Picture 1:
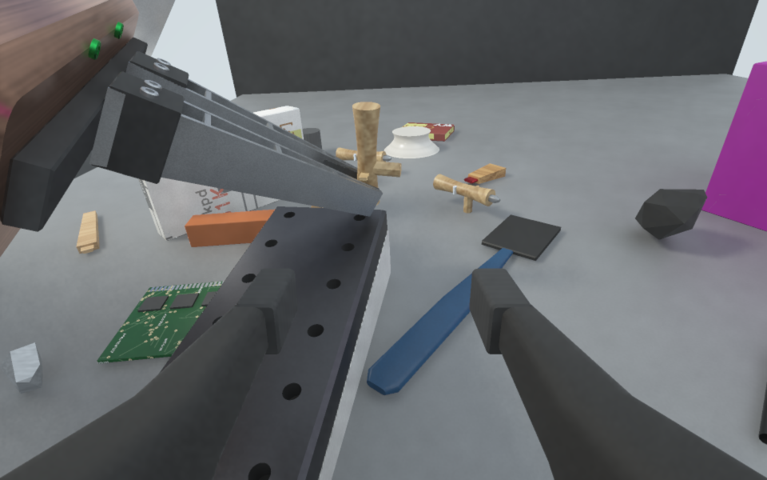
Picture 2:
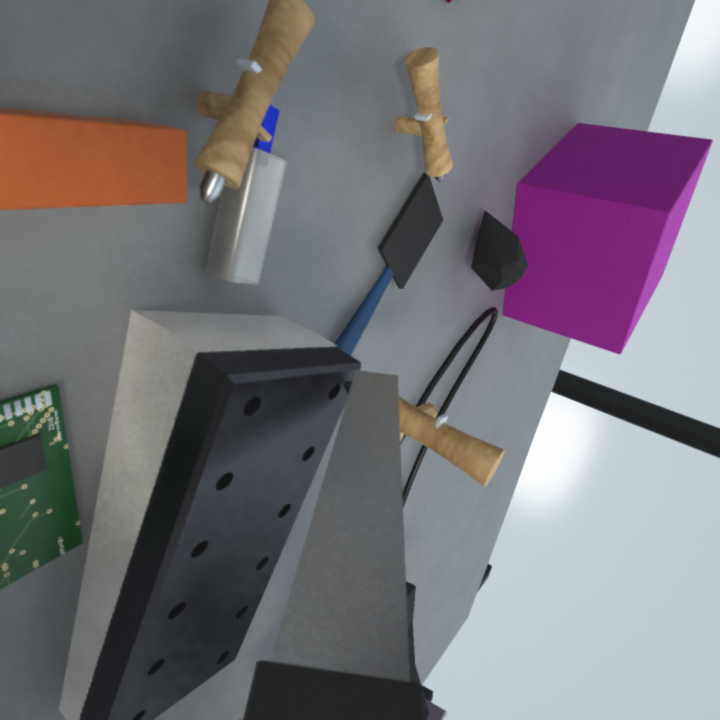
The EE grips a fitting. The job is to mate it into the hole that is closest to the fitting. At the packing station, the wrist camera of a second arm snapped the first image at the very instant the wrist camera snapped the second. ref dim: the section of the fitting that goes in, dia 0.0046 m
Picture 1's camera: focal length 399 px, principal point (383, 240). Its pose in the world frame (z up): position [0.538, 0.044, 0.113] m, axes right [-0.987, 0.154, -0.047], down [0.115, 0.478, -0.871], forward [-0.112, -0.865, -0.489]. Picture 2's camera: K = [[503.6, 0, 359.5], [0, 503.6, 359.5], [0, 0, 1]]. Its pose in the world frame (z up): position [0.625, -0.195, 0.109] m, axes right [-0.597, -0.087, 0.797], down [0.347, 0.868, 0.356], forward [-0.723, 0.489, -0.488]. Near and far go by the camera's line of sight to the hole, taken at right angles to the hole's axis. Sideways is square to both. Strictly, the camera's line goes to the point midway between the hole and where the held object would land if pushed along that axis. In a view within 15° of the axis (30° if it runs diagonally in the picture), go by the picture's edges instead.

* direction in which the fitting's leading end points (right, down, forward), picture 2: [-0.81, -0.43, 0.40]
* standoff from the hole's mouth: 0.5 mm
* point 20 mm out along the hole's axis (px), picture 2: (388, 429)
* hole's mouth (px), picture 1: (359, 217)
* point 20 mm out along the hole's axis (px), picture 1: (354, 177)
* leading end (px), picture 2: (345, 383)
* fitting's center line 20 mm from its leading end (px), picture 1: (367, 172)
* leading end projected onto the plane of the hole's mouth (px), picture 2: (344, 383)

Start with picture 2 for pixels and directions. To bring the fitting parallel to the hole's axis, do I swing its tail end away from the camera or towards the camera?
towards

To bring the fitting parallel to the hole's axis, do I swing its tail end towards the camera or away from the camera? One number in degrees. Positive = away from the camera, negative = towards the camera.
-3

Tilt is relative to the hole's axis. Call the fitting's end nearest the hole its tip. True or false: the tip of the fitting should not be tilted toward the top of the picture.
False

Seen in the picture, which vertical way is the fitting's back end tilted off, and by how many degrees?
Up, 4°
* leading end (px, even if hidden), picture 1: (367, 213)
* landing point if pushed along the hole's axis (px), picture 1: (367, 214)

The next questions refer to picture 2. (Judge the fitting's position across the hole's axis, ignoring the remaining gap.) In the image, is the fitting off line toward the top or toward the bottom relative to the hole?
Toward the top

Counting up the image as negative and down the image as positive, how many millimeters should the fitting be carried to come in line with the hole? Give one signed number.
+3.7 mm
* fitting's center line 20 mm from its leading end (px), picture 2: (403, 416)
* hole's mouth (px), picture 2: (334, 392)

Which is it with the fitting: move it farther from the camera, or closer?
Move it closer to the camera, 1.9 mm.

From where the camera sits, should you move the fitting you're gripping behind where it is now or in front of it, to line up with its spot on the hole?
In front
